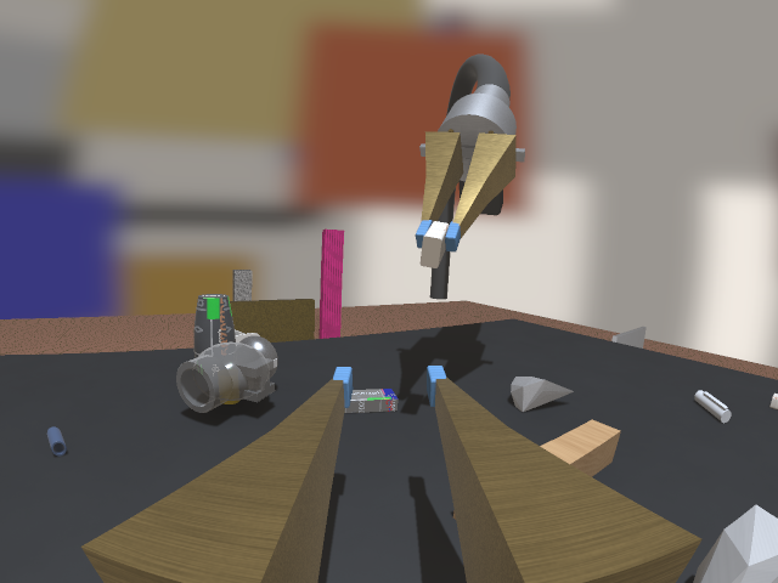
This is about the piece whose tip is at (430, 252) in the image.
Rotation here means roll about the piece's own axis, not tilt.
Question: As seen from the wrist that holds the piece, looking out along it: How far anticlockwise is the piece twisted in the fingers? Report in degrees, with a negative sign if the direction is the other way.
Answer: +6.5
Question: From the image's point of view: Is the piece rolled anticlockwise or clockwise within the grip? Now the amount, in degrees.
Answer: 6.5° clockwise
